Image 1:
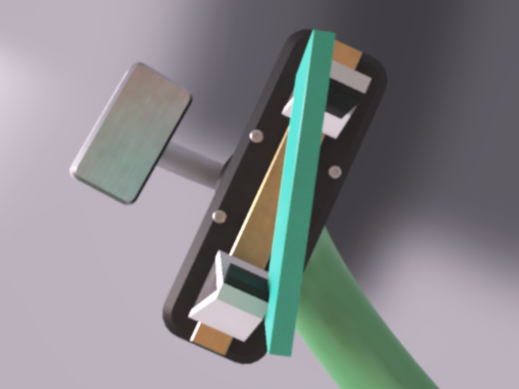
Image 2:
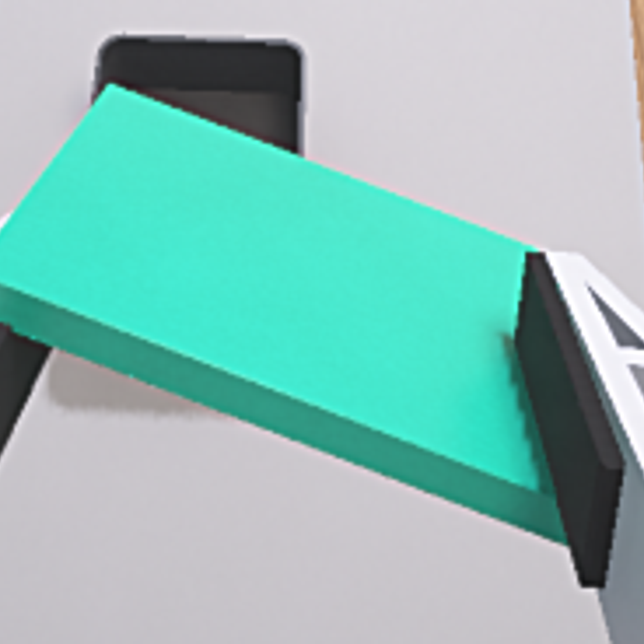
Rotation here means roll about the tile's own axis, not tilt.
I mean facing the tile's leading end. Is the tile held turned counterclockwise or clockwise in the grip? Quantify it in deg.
17° counterclockwise
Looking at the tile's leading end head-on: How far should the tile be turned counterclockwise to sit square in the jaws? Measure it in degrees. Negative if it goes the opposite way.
-17
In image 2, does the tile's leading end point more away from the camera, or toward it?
away
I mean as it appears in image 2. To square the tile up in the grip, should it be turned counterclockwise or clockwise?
counterclockwise
